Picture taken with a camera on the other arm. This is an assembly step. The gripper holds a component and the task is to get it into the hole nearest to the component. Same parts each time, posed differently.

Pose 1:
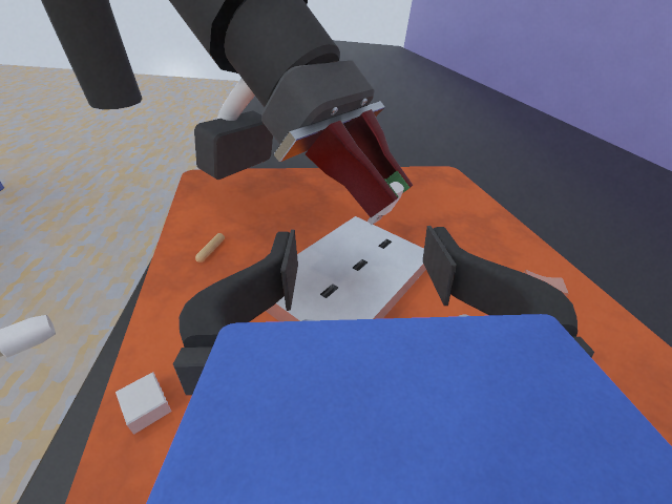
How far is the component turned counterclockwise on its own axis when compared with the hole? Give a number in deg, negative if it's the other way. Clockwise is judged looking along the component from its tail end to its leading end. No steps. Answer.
-1.7
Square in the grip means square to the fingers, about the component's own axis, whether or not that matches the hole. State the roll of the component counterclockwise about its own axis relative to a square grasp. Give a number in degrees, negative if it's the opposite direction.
-5.4
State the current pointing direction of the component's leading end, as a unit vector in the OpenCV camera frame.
[-0.36, 0.59, 0.73]

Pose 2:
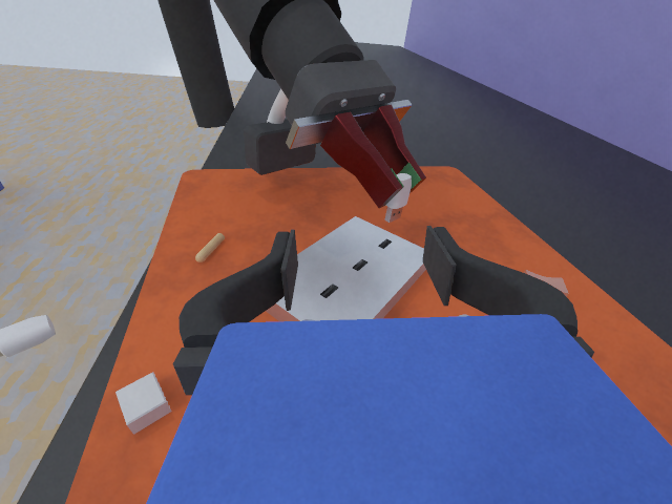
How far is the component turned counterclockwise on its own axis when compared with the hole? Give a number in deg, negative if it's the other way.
-12.1
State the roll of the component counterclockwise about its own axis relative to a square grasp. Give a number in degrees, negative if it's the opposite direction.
-0.1
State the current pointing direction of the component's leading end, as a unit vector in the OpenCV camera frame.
[-0.08, 0.78, 0.62]

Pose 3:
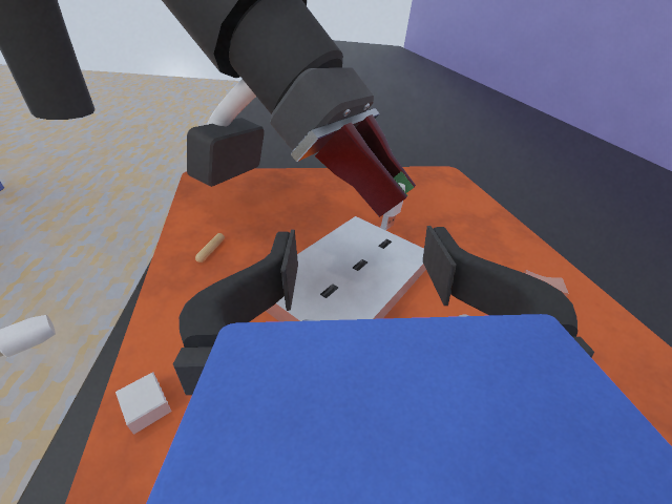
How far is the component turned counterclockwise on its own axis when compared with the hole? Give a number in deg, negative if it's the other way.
-0.4
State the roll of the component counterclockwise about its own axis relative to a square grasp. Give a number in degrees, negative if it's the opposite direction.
-12.5
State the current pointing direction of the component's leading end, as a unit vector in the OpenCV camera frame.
[-0.13, 0.82, 0.56]

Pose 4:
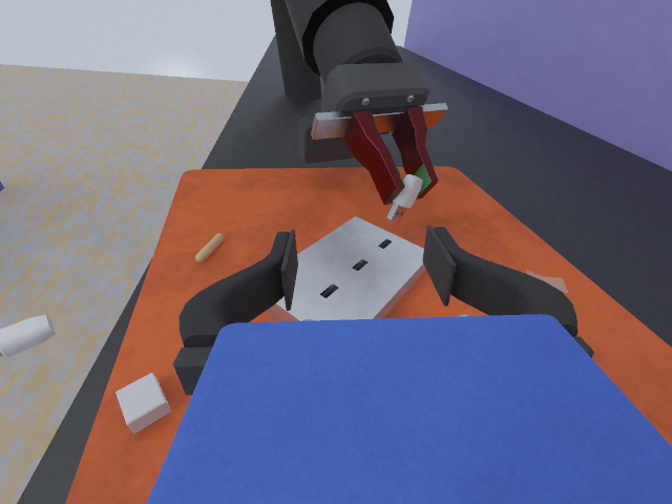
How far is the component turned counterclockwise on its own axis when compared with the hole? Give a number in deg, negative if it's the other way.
-14.3
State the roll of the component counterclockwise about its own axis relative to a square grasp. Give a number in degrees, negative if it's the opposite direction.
17.3
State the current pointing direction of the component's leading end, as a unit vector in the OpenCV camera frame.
[-0.38, 0.83, 0.42]

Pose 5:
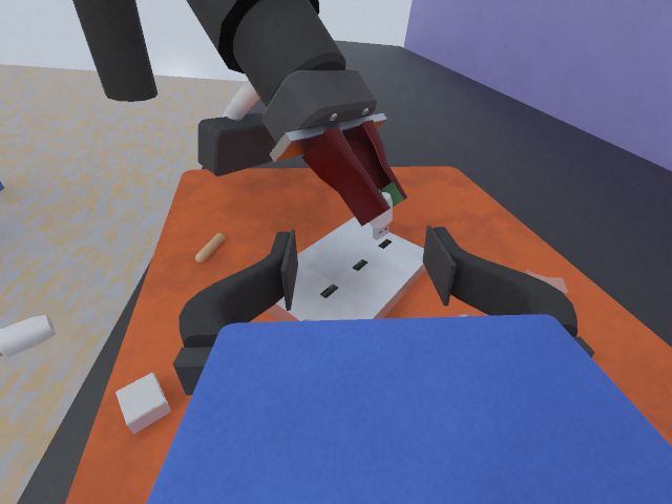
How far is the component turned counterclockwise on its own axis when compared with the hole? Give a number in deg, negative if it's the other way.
-12.9
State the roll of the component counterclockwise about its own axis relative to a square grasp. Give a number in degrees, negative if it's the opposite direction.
-13.7
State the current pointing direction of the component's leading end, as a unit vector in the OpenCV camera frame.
[0.08, 0.74, 0.67]

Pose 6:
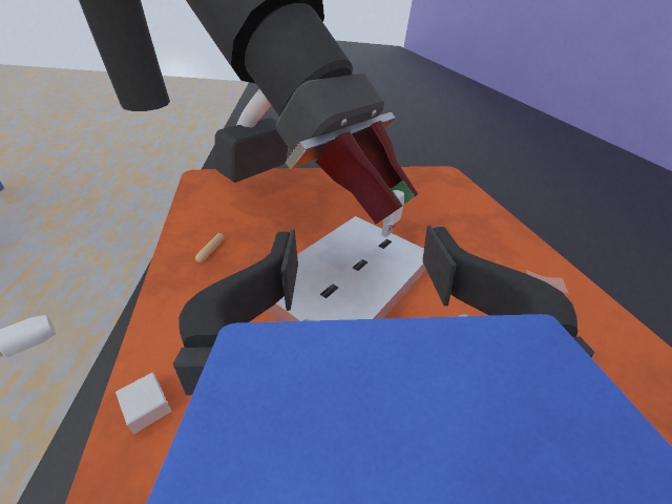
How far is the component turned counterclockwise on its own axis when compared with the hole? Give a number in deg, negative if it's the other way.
0.0
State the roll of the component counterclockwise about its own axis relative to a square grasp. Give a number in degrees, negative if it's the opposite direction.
0.0
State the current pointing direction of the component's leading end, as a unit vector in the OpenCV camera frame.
[-0.08, 0.78, 0.62]

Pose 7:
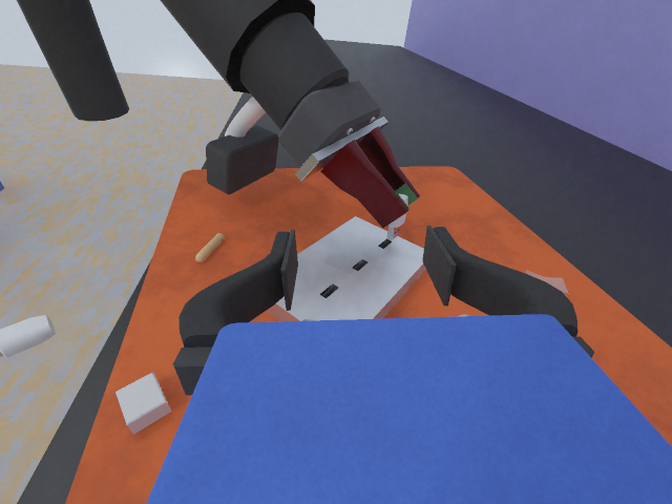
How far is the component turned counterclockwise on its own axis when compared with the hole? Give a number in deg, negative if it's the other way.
1.5
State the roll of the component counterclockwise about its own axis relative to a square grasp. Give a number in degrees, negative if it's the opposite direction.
-6.3
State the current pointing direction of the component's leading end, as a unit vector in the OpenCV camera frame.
[-0.06, 0.84, 0.54]
